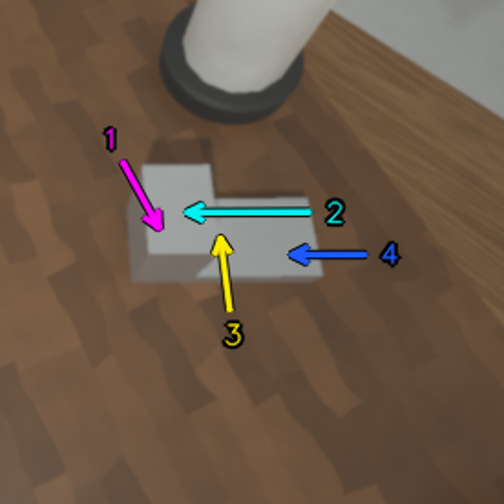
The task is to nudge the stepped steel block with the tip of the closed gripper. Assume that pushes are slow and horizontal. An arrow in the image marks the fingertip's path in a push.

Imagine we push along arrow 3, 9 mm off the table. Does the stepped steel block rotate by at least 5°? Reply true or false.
true

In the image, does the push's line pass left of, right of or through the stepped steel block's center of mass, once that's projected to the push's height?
Right of it

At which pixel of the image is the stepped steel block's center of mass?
[195, 231]

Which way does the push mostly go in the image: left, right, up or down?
up

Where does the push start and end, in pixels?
From [229, 310] to [220, 238]
